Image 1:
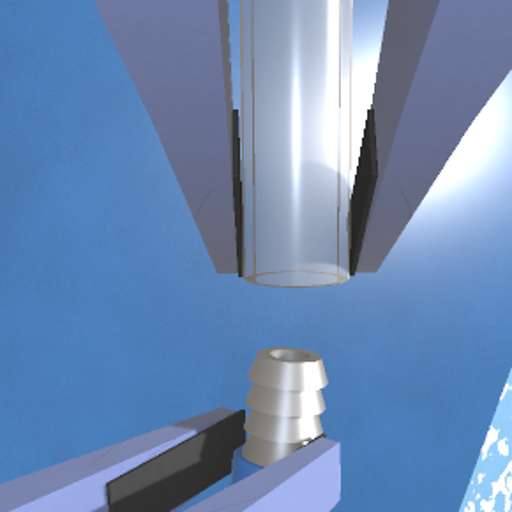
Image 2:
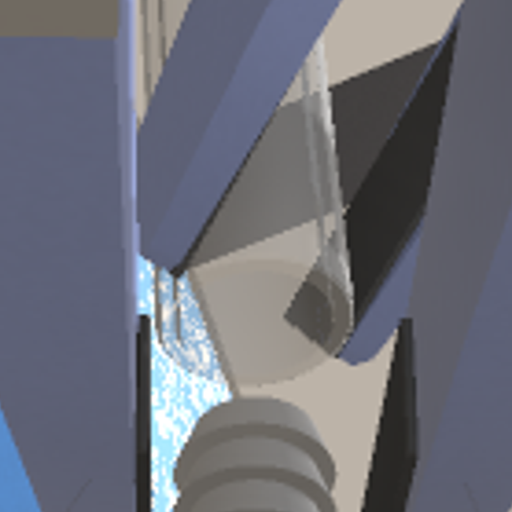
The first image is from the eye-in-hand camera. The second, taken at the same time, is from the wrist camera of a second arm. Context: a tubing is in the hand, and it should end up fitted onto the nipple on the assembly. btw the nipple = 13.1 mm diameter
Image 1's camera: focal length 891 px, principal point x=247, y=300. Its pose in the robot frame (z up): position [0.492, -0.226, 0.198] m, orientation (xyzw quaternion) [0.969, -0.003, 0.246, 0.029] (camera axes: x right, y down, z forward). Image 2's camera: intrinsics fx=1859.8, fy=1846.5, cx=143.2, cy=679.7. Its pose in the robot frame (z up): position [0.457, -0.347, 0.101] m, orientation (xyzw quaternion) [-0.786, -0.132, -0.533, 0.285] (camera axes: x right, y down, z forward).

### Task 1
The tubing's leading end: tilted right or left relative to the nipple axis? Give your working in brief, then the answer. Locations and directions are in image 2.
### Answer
Leading end at x=254, y=325
10 mm back along its center line: x=247, y=237
If it were straight, that would be at x=255, y=242
The difference has a component of 7.2 px left
At about 11.4 px/mm, that's 7.2 / 11.4 = 0.6 mm
Its tail end leans asin(0.6 / 10) = 3° that way, so its leading end points right
So: Right

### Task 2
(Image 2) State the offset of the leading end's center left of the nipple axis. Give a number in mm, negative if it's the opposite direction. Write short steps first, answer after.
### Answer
Leading end at x=254, y=325, nipple at x=254, y=437
Gap along the axis ≈ 12.5 mm
Pushed straight on, it lands at x=254, y=437
Its miss has a component of 0.1 px right
Scale that way ≈ 12.31 px/mm
Offset = 0.1 / 12.31 = 0.0 mm
So: 0.0

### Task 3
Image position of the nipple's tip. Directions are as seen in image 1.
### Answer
x=289, y=354

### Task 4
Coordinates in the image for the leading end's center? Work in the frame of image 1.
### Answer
x=296, y=278

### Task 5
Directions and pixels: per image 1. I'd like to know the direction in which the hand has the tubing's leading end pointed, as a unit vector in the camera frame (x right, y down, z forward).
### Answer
[0.01, 0.98, 0.19]

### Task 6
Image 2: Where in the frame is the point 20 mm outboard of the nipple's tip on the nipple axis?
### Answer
x=254, y=263

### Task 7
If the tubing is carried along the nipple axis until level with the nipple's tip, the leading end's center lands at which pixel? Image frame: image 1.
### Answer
x=289, y=354

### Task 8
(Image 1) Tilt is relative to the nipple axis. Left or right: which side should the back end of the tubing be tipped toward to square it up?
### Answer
Right

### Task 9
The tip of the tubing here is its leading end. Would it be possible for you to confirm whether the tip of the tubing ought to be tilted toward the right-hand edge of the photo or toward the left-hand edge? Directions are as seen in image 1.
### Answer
It ought to be tilted toward the left-hand edge.
